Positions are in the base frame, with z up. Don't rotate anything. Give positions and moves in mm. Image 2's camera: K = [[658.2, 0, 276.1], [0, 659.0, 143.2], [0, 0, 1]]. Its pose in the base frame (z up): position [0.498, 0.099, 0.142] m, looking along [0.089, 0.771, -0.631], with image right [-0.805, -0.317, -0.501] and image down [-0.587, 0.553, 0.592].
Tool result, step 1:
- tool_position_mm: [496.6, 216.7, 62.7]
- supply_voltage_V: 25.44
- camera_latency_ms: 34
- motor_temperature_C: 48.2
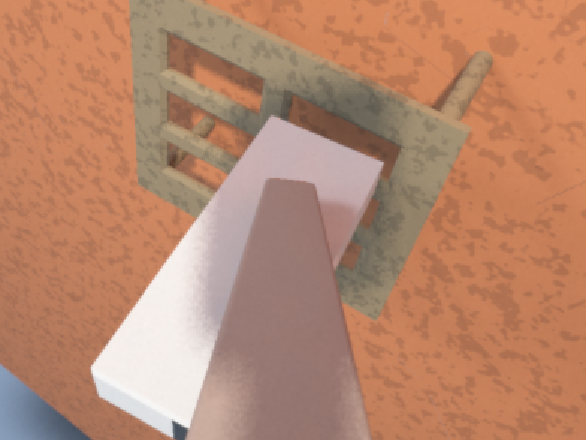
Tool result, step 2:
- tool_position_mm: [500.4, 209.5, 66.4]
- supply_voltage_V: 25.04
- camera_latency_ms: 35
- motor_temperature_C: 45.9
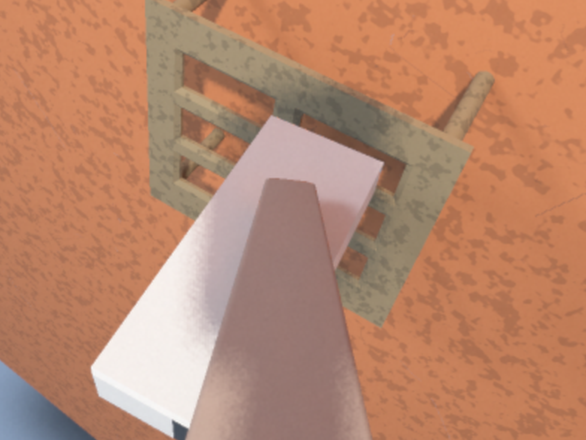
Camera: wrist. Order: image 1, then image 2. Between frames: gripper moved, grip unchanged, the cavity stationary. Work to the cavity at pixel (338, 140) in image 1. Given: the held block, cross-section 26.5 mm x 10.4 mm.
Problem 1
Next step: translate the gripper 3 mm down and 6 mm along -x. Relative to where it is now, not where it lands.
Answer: [-6.0, 0.0, -3.0]

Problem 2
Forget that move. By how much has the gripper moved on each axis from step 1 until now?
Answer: [3.8, -7.2, 3.7]
